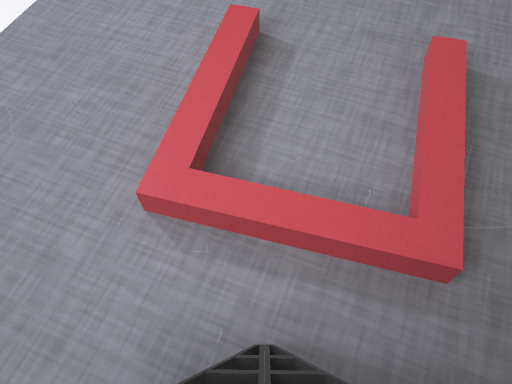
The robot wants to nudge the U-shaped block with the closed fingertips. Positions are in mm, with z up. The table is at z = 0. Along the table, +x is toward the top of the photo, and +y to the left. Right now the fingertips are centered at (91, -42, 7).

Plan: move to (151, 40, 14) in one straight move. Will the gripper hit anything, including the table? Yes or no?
No

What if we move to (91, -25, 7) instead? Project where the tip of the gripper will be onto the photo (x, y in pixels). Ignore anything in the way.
(214, 351)
